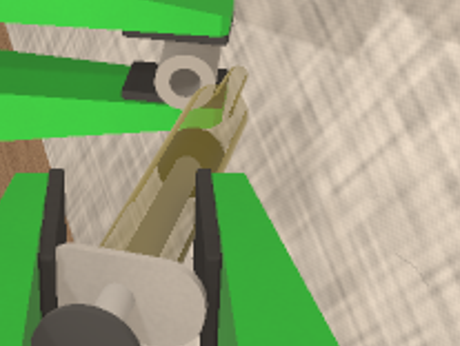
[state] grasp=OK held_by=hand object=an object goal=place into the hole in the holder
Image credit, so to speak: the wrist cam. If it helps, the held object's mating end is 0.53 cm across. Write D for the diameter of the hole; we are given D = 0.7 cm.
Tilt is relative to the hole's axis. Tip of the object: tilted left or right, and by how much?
Right by 8°
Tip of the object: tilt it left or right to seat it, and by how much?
Left by 8°
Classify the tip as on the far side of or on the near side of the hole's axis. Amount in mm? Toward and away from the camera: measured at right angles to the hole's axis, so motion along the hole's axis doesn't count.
Near side, 5.1 mm
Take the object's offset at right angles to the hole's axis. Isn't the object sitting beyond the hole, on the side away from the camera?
No
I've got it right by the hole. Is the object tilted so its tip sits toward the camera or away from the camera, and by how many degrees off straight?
Tip away from the camera, 5°
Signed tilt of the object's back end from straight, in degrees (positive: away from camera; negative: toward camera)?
-5°
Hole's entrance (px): (185,82)
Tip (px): (238,75)
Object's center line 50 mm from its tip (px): (188,168)
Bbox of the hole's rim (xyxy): [169, 68, 200, 97]
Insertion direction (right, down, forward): [0.14, -0.50, 0.85]
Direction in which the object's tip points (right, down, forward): [0.26, -0.40, 0.88]
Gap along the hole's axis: 2.5 mm
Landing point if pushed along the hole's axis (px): (238,70)
